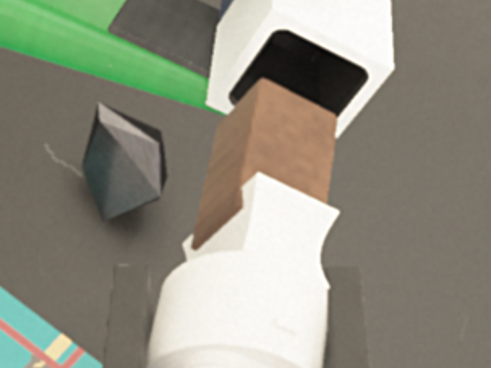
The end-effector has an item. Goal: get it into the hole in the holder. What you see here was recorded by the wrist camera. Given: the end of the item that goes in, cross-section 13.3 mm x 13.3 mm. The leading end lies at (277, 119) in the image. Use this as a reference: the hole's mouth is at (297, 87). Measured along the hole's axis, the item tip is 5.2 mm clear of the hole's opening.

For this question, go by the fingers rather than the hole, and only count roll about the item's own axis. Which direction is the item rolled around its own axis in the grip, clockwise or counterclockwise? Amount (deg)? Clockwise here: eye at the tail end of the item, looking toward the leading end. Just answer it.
clockwise, 29 deg
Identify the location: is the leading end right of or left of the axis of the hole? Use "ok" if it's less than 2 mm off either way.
left
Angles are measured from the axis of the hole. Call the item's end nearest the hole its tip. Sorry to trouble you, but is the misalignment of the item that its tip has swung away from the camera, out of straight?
No
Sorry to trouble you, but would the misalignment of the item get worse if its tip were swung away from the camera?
No
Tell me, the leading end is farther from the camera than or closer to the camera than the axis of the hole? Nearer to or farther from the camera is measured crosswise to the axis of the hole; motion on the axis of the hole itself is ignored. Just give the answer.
farther
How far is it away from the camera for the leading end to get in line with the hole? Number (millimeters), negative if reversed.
-2
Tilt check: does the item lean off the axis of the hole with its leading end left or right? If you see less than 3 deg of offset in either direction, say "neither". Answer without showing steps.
right
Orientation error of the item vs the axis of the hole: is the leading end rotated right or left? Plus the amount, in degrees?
right, 5 deg
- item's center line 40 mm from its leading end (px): (233, 362)
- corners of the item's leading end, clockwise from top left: (262, 77), (337, 116), (291, 158), (219, 123)
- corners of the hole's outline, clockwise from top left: (279, 28), (369, 73), (315, 141), (228, 100)
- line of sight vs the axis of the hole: 38 deg
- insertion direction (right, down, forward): [0.06, -0.69, 0.72]
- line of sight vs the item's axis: 50 deg
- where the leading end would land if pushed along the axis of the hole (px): (279, 97)
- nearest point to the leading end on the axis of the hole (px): (296, 109)
